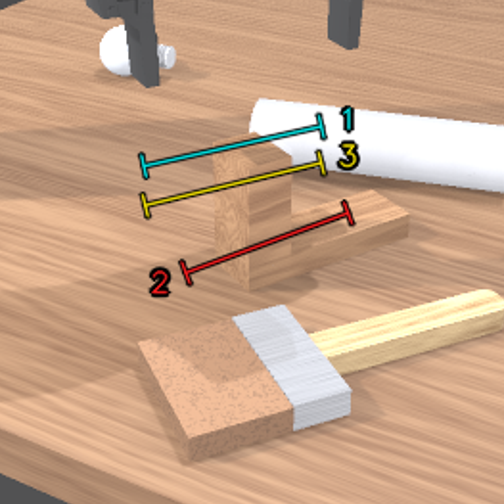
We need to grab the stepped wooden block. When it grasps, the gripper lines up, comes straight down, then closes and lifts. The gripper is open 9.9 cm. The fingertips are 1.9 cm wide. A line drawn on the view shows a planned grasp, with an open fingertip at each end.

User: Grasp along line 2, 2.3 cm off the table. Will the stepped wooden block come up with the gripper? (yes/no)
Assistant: yes
